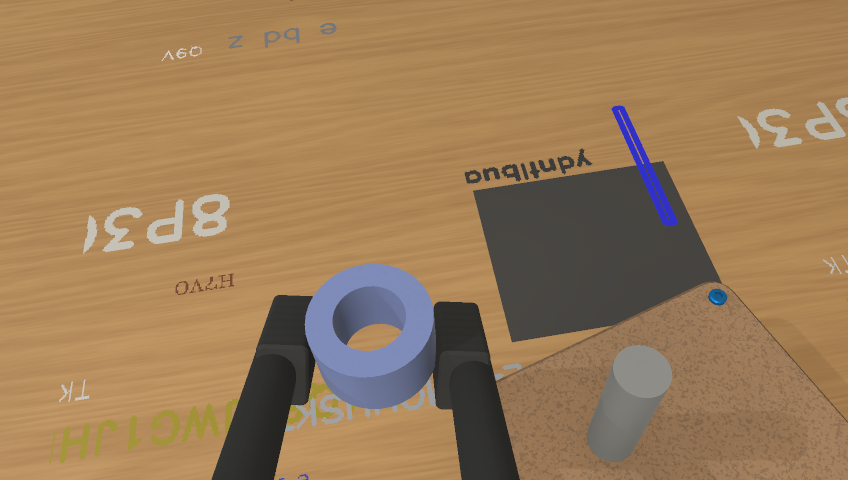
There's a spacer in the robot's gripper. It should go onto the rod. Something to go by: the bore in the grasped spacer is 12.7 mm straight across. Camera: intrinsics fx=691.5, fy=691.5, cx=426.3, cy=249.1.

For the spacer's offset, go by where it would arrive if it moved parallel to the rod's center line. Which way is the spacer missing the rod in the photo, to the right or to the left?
It's missing it to the left.
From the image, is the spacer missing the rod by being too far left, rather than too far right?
Yes
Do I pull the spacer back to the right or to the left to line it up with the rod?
right
